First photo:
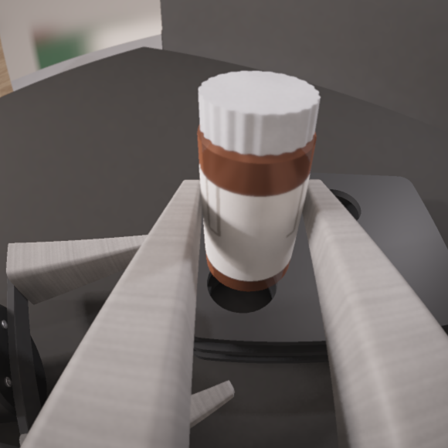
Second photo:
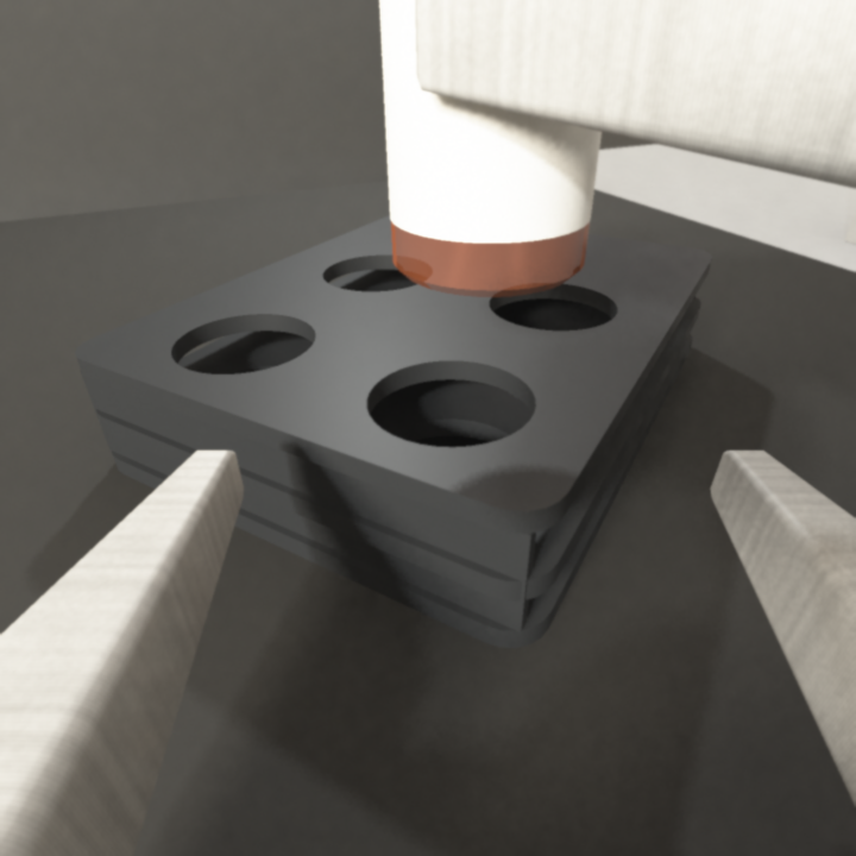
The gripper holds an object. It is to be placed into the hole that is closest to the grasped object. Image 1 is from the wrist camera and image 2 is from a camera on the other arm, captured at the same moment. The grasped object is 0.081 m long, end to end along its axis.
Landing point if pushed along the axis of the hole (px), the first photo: (245, 293)
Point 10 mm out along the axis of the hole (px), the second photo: (450, 360)
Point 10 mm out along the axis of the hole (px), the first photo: (243, 272)
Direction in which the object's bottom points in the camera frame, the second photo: [0.02, 0.84, 0.55]
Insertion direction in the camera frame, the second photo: [0.02, 0.84, 0.55]
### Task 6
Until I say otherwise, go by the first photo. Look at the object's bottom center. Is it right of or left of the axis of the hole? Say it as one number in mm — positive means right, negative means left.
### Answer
+2.0
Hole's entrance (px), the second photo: (450, 398)
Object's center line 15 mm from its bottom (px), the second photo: (490, 188)
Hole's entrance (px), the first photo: (242, 282)
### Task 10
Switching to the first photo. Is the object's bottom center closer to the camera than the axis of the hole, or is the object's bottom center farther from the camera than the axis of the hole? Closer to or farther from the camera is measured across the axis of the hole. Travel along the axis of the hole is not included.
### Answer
Closer
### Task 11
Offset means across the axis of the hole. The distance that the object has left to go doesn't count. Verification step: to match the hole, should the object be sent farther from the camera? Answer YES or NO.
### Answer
YES
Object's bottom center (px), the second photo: (487, 266)
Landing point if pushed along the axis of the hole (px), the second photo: (482, 403)
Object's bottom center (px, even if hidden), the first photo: (248, 258)
